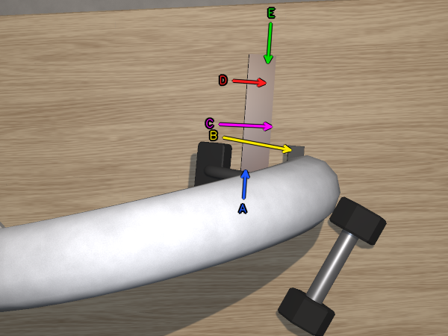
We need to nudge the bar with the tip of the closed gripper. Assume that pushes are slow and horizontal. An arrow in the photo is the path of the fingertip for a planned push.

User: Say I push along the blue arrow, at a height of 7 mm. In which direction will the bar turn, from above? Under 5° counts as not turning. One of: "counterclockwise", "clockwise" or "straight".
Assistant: straight
